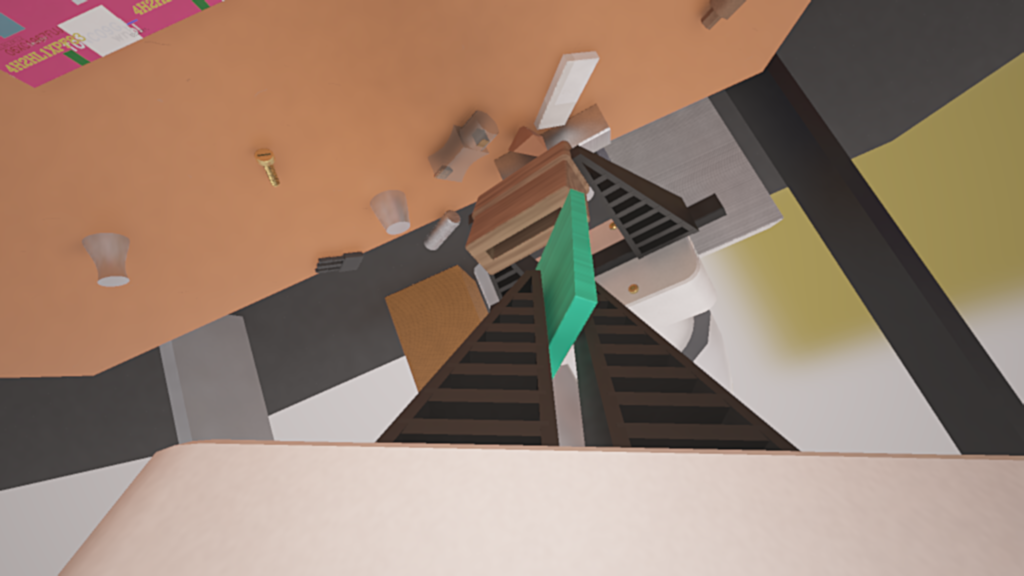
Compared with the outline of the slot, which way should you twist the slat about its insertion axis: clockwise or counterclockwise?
Twist it clockwise.
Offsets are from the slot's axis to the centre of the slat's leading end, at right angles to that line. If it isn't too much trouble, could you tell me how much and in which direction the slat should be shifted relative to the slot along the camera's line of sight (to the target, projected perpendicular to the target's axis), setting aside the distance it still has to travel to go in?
7.7 mm away from the camera
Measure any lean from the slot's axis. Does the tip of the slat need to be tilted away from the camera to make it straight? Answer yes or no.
no
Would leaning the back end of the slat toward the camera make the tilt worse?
Yes
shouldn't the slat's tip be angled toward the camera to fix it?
yes
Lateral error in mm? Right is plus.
11.4 mm
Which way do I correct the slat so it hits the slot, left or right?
left
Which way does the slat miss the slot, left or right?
right
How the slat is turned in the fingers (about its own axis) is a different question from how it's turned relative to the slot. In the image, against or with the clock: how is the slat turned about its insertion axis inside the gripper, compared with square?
with the clock
